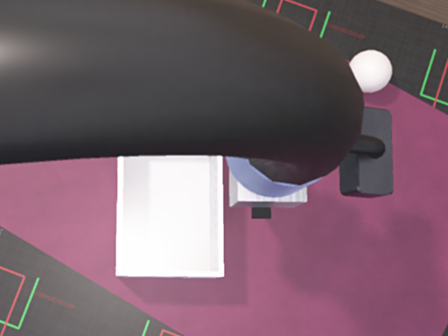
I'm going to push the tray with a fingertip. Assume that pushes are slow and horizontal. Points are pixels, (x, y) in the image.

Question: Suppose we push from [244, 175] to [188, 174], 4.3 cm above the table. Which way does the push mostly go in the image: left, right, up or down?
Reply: left

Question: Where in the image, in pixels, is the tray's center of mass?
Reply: [166, 203]

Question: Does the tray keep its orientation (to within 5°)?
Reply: No
